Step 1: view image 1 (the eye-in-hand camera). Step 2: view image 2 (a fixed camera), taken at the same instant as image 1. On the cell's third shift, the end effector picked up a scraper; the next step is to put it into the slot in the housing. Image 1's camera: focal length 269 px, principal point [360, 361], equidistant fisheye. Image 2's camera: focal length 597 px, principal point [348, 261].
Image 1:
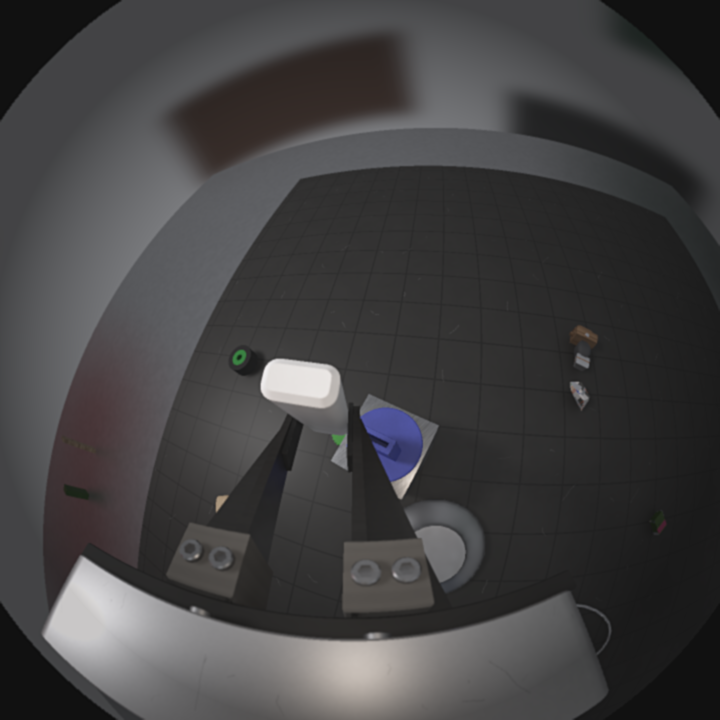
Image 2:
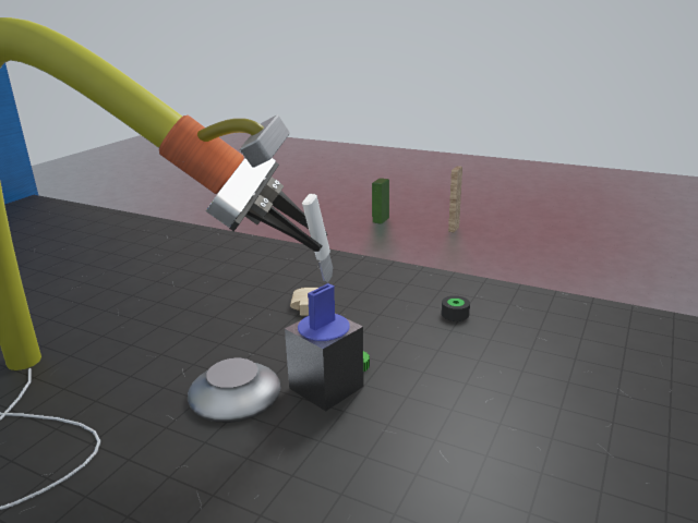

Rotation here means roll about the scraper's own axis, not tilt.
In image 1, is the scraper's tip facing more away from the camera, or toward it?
away
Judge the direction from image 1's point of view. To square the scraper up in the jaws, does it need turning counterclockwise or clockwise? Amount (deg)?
counterclockwise, 9 degrees
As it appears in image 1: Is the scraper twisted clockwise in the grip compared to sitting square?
yes
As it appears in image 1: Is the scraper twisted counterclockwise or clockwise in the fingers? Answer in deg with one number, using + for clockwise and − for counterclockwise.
+9
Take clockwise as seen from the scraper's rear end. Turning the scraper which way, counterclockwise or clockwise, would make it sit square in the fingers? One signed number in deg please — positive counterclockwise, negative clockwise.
+9
